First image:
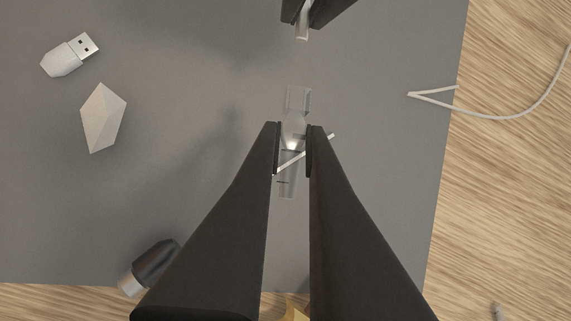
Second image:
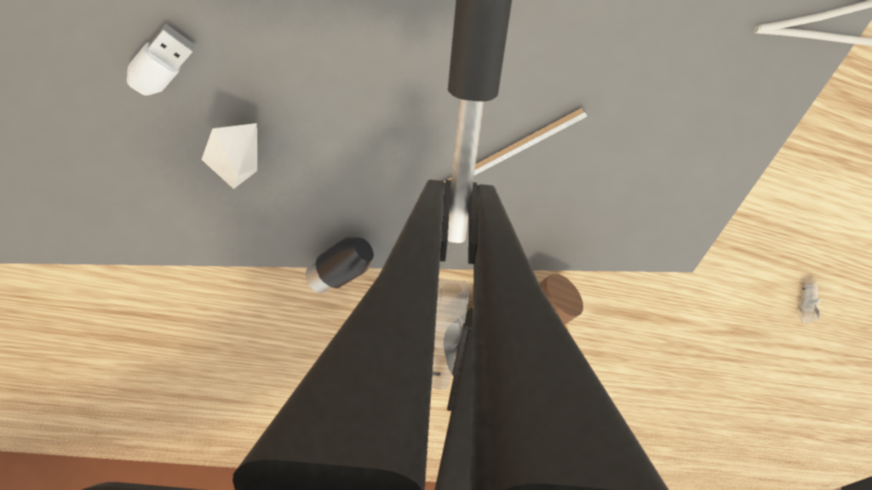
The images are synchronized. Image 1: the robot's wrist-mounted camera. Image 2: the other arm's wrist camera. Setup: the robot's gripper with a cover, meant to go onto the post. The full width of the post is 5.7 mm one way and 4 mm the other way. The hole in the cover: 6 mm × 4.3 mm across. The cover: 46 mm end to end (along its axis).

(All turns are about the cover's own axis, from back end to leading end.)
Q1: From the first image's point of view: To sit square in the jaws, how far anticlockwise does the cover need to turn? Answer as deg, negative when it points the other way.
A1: 10
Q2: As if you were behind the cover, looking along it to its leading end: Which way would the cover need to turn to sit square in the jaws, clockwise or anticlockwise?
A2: Anticlockwise
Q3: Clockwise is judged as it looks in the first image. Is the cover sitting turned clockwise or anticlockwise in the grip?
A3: Clockwise
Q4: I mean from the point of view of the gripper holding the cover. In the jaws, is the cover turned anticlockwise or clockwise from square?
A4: Clockwise
